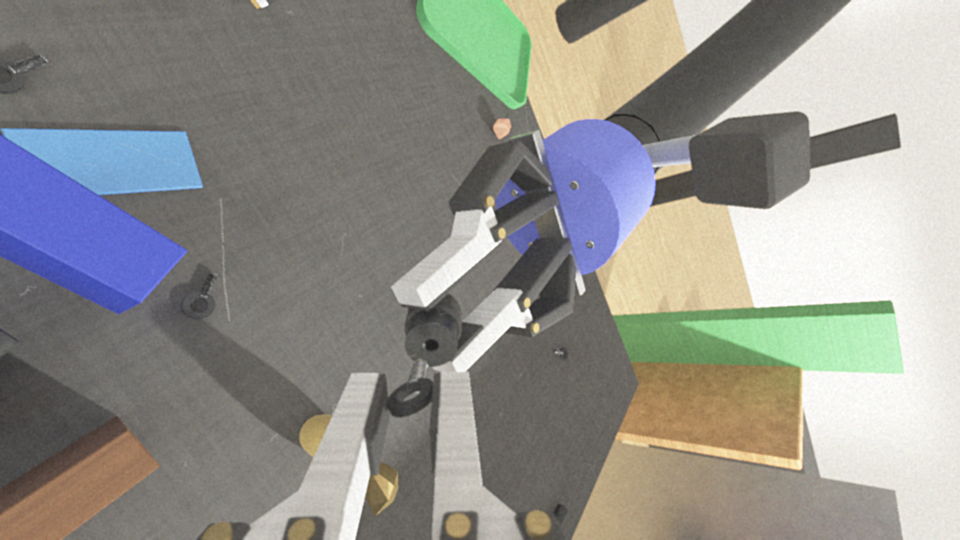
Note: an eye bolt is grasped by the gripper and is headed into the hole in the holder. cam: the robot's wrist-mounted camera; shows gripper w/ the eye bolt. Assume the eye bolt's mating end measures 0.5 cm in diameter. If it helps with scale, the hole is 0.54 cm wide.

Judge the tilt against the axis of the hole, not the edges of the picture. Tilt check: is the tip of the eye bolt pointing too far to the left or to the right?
right

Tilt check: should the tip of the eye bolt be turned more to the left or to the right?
left

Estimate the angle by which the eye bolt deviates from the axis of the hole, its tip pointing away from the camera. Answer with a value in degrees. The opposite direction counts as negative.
+7

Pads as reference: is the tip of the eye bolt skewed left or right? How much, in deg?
right, 3°

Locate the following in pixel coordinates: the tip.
(420, 364)

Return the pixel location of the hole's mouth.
(431, 345)

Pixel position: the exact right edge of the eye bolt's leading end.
(427, 365)

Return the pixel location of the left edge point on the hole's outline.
(424, 344)

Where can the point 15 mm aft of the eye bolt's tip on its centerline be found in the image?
(413, 389)

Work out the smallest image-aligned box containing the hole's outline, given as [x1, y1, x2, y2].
[424, 339, 438, 351]

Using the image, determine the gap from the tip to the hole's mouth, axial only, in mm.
11.7 mm

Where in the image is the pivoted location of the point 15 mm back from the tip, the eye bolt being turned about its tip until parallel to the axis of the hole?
(416, 394)

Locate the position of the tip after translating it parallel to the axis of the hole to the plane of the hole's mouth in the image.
(423, 345)

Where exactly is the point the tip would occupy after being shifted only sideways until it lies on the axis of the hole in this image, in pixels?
(429, 364)
